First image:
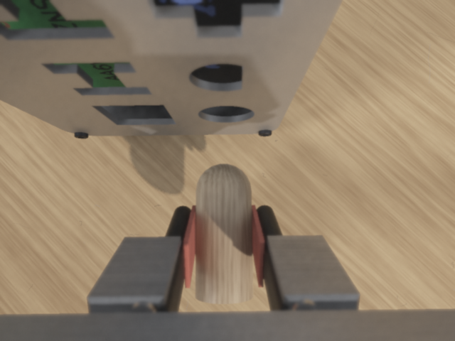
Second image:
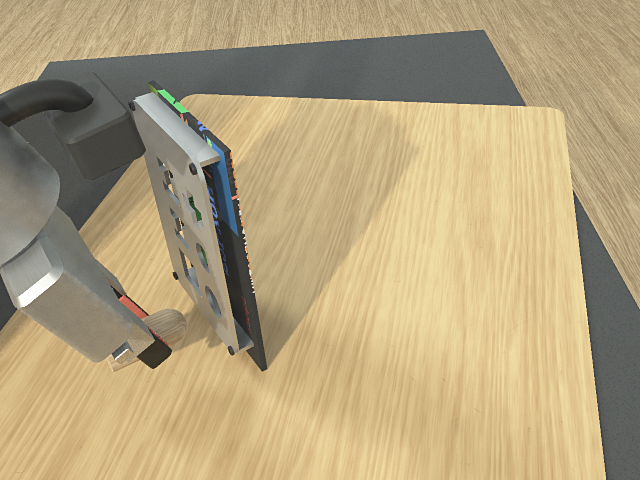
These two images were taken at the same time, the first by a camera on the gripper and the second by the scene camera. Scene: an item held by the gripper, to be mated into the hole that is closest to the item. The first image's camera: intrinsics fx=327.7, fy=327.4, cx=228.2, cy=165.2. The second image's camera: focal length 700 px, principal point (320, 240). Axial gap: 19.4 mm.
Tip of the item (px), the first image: (223, 164)
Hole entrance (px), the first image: (226, 114)
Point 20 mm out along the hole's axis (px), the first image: (226, 164)
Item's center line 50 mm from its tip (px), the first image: (224, 293)
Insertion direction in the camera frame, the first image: [-0.01, -0.99, 0.14]
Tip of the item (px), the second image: (185, 319)
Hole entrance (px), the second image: (213, 302)
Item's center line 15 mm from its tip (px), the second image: (162, 329)
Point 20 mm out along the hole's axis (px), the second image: (183, 315)
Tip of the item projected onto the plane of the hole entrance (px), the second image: (213, 306)
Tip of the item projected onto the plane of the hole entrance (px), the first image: (223, 118)
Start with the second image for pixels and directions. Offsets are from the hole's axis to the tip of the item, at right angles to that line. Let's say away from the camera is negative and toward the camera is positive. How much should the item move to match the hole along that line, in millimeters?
+4.2 mm
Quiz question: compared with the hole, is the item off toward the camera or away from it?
Away from it
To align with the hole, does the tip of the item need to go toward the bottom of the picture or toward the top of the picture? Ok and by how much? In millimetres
Up, 2.5 mm
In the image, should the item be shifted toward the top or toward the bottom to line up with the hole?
Toward the top
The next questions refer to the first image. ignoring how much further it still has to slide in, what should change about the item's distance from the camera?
make it closer
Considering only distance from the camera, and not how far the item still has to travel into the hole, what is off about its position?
It is too far from the camera
